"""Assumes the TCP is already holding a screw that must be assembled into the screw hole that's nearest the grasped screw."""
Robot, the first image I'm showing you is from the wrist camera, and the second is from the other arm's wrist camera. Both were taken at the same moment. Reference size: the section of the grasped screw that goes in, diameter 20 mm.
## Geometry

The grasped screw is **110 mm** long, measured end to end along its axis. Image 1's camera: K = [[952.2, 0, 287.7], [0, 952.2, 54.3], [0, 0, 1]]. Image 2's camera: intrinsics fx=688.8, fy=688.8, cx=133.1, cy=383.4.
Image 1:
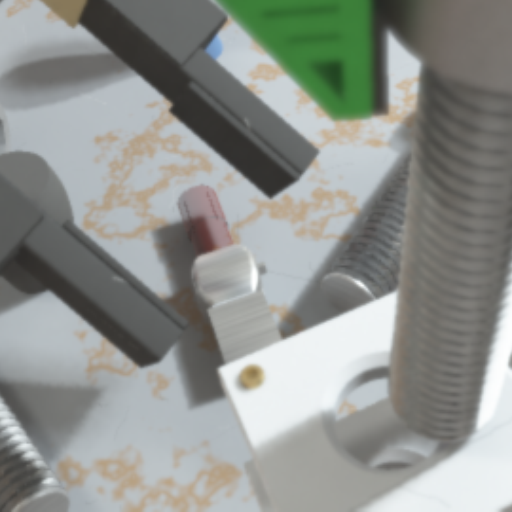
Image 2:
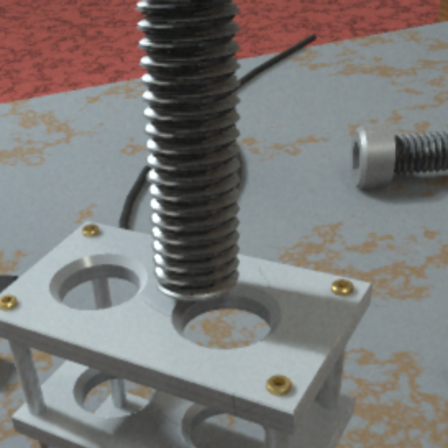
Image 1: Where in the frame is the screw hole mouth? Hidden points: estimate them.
(388, 409)
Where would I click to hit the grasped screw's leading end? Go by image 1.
(440, 391)
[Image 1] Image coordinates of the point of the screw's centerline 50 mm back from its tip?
(470, 229)
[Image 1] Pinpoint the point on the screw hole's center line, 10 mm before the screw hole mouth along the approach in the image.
(385, 379)
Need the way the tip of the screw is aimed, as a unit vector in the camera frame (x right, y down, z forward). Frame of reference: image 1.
[0.02, 0.72, 0.69]
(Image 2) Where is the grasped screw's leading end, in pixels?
(196, 282)
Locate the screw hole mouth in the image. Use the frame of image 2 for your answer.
(225, 314)
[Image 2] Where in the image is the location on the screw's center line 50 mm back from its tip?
(189, 49)
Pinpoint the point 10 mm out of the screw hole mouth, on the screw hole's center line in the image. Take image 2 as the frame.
(225, 277)
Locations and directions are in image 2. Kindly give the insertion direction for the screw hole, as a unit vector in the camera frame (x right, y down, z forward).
[0.11, 0.74, 0.67]
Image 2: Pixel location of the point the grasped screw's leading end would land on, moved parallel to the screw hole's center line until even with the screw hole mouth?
(197, 297)
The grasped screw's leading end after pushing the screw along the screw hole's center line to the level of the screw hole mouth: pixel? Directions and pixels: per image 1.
(440, 404)
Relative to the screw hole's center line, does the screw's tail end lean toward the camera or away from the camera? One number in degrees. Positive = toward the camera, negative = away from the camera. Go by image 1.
+5
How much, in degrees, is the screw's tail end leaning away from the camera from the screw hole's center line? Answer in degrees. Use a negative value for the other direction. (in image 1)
-5
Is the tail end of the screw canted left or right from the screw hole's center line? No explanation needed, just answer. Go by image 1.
Right
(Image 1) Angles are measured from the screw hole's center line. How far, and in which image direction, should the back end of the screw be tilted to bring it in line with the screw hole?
5° to the left
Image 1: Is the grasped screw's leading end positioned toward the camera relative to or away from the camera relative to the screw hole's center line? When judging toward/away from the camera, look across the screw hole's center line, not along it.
Away
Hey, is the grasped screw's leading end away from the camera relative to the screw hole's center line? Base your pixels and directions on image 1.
Yes
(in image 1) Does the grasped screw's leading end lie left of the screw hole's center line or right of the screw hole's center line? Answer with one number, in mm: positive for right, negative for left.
+9.7
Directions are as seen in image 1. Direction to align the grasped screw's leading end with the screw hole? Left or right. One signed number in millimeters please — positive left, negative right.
+9.7
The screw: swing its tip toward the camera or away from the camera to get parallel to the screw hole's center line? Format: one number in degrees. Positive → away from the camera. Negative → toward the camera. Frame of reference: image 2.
+7
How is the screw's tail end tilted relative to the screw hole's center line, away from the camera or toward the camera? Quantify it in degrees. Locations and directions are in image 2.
Away, 7°
